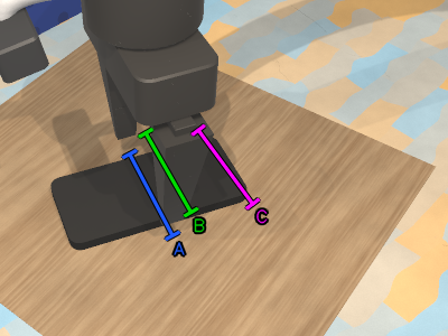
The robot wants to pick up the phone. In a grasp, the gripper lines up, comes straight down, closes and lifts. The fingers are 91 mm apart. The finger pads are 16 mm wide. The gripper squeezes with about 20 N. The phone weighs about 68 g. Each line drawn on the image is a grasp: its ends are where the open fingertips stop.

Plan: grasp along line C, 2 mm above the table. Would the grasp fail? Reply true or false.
false
